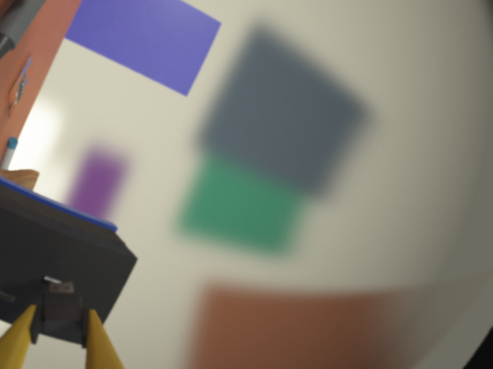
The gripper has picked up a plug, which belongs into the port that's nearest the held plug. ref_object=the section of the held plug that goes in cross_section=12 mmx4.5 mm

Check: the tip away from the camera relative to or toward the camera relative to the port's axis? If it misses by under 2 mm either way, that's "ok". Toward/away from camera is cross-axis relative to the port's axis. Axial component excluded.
Toward
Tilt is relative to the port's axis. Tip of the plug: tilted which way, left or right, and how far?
4° to the right
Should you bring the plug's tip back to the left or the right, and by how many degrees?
The left, 4°
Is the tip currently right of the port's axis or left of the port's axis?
Right
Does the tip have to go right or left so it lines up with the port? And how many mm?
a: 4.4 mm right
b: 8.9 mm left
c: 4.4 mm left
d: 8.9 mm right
c
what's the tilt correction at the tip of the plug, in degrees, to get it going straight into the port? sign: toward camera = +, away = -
-9°
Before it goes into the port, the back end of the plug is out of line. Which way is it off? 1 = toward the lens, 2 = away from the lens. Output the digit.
2
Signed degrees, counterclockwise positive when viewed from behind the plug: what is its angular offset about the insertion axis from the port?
+24
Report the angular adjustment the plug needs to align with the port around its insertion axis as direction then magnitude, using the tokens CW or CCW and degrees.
CW 24
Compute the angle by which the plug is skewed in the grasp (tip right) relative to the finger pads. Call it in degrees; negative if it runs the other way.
-9
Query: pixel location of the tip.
[61, 285]
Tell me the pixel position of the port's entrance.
[52, 282]
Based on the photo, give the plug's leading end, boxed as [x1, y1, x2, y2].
[49, 281, 72, 288]
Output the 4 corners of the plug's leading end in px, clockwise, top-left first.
[49, 282], [72, 281], [72, 288], [49, 288]
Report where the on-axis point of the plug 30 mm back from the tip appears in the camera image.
[63, 322]
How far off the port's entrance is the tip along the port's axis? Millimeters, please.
10.9 mm
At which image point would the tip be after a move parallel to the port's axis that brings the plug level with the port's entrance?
[59, 277]
